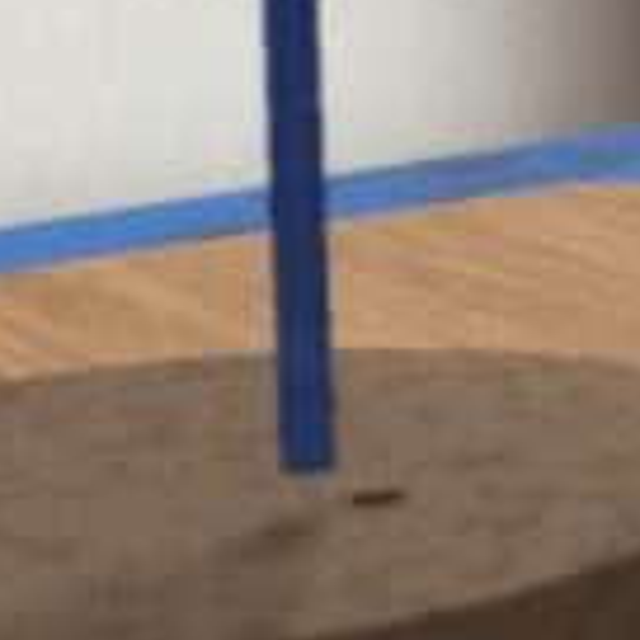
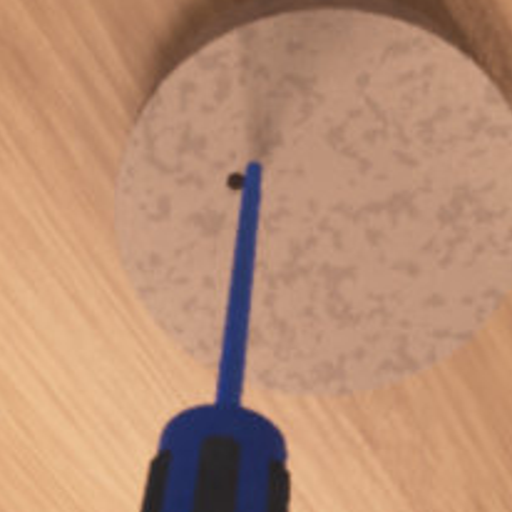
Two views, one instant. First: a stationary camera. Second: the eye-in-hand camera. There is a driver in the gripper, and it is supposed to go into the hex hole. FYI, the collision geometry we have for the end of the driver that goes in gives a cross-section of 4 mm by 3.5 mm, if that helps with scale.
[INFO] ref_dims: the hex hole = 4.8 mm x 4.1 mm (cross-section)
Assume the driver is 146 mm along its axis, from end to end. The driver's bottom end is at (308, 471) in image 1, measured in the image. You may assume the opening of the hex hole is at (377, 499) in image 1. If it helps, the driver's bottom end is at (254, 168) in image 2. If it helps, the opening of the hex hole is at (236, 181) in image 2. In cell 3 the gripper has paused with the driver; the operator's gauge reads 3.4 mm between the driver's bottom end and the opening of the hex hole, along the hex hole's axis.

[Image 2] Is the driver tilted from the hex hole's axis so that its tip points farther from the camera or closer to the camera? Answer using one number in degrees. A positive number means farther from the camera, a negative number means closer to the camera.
-6

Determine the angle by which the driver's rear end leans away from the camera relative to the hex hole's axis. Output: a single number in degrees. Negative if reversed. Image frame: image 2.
6

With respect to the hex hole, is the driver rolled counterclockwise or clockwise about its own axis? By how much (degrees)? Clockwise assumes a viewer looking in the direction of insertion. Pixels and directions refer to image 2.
Unclear from this view: somewhere between 4° clockwise and 30° counterclockwise. A closer look or another angle would help.

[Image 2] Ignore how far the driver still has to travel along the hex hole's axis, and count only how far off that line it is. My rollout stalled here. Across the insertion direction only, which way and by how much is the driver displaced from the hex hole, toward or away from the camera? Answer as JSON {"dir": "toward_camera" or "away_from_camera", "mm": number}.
{"dir": "toward_camera", "mm": 5}

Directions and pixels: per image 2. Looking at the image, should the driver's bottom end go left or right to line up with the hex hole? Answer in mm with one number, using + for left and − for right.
4

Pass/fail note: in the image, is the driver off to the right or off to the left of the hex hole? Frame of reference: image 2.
Off to the right

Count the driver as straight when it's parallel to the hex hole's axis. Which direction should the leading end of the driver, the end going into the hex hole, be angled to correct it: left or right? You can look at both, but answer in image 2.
left

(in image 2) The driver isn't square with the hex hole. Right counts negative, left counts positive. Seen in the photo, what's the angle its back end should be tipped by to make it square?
-2°

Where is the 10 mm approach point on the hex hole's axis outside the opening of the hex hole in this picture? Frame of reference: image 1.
(365, 362)

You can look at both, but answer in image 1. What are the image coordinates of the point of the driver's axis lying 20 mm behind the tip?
(296, 183)

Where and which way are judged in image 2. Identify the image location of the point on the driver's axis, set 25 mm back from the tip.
(247, 228)

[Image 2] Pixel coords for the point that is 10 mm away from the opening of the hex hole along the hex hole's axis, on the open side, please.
(234, 199)

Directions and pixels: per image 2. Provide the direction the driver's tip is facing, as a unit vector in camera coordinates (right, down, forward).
[0.03, -0.42, 0.91]

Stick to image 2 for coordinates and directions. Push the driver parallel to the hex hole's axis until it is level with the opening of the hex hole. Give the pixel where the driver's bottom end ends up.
(254, 162)

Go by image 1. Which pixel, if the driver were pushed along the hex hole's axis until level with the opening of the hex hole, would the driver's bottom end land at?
(312, 517)

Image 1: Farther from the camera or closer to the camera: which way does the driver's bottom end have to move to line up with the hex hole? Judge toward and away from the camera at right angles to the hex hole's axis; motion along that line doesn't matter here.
Farther
